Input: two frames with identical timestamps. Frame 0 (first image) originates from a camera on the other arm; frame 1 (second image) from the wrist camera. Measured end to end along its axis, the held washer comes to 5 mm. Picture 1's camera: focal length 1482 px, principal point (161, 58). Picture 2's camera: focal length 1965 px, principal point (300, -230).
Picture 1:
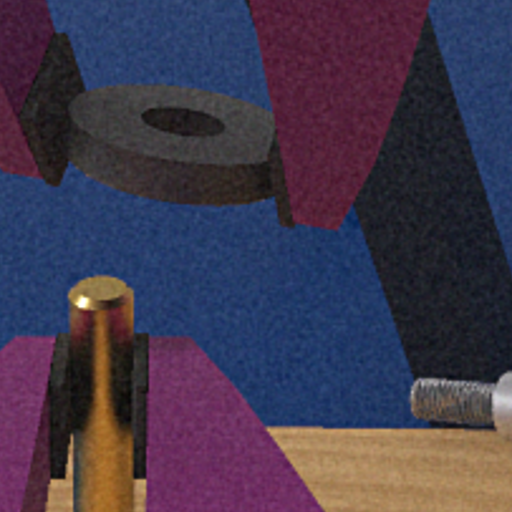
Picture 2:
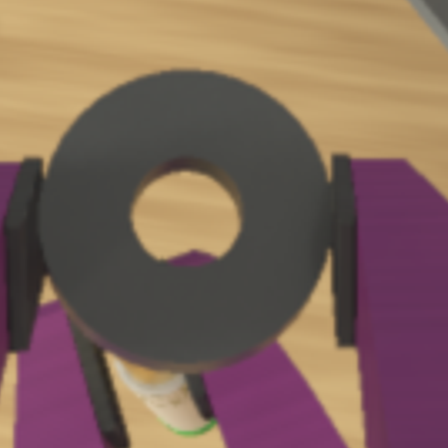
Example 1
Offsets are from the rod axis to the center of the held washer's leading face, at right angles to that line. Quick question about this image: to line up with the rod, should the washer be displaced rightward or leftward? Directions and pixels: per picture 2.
It should be displaced leftward.

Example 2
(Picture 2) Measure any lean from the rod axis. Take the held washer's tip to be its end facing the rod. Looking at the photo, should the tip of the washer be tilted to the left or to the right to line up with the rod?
To the right.

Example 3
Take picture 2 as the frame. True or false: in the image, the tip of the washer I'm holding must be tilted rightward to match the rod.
True

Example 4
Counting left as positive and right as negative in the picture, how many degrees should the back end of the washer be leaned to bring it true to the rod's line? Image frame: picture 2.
6°

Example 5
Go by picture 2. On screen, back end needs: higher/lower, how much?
Lower, 5°

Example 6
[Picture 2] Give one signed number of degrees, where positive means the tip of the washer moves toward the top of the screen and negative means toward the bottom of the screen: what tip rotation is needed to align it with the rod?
5

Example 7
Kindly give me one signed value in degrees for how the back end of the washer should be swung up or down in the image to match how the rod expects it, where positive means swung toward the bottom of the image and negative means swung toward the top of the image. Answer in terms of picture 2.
+5°

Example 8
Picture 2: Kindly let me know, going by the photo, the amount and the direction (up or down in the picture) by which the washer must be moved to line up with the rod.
Down, 4.8 mm

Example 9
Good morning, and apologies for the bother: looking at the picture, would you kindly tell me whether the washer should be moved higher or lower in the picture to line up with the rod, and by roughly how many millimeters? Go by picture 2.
Lower, by 4.8 mm

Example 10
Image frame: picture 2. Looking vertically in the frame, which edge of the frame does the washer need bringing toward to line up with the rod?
The bottom edge
